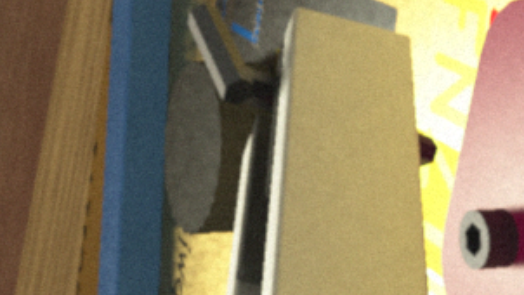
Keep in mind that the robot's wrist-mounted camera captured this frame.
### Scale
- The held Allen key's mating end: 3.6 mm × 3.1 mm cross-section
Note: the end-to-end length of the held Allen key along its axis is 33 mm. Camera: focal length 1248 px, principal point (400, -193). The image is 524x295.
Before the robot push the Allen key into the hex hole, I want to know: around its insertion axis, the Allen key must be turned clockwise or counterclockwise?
Counterclockwise
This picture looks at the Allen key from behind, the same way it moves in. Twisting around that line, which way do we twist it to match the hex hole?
Counterclockwise.
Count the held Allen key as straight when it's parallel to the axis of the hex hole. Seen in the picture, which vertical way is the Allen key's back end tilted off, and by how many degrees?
Up, 13.5°
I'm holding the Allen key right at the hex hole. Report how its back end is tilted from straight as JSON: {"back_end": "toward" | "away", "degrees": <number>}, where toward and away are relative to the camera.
{"back_end": "toward", "degrees": 18.7}
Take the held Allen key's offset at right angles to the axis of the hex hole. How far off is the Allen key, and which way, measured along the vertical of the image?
10.2 mm toward the top
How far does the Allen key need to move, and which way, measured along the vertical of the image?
10.2 mm toward the bottom
